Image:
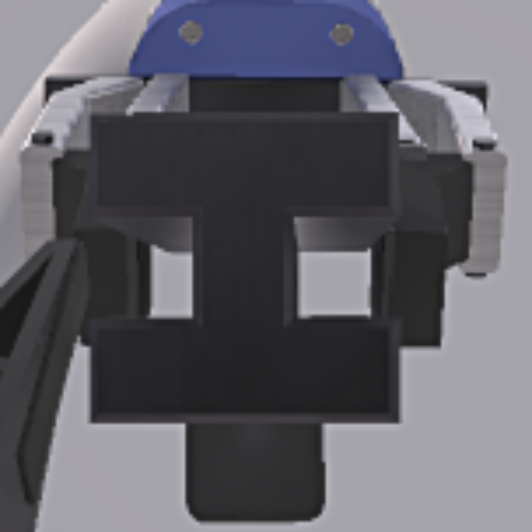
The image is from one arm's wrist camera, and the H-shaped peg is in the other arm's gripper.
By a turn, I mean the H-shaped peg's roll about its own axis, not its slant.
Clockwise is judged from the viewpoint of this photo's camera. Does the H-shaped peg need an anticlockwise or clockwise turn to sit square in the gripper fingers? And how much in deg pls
clockwise, 1°
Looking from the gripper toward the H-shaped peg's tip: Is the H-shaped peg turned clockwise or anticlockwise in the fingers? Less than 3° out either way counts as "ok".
ok
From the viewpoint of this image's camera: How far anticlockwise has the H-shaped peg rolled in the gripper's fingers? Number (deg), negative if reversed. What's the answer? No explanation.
1
